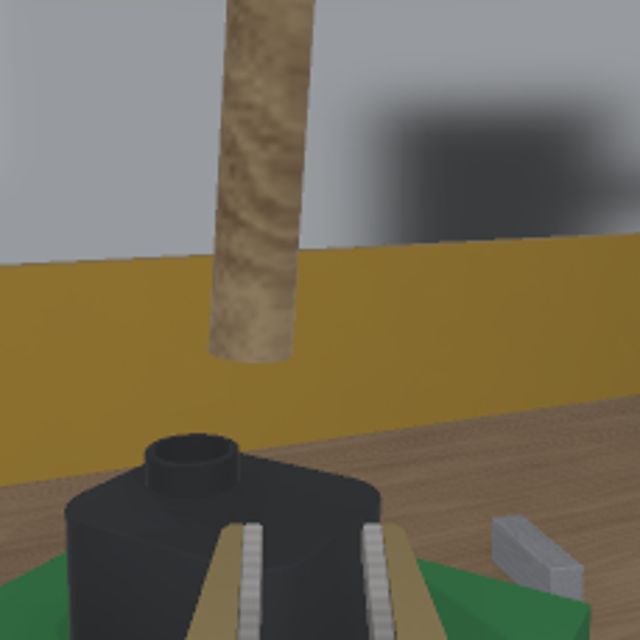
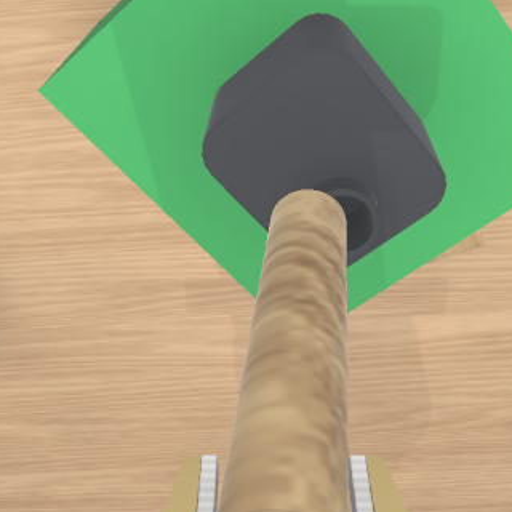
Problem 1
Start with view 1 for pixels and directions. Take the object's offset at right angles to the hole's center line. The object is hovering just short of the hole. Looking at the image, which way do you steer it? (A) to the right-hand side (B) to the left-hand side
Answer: B

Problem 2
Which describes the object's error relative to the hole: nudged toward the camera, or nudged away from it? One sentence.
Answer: It's nudged toward the camera.

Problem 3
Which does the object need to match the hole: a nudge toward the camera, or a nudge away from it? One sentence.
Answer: It needs a nudge away from the camera.

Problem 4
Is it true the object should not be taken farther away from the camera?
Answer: No

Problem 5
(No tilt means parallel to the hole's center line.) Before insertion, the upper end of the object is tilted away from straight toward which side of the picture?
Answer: Right
